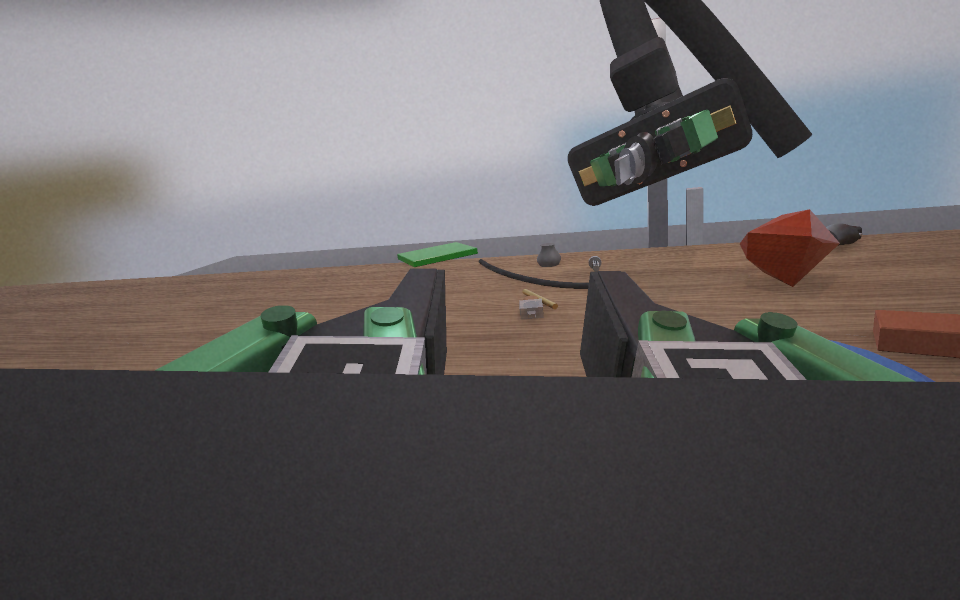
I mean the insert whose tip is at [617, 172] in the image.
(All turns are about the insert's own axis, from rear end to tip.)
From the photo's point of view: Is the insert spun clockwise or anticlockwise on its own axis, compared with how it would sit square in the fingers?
clockwise
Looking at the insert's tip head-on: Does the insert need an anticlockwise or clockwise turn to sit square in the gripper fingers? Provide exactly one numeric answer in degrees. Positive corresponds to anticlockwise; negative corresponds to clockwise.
16
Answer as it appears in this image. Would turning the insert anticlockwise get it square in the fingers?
yes
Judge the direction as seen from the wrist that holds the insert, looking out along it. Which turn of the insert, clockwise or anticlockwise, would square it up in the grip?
clockwise
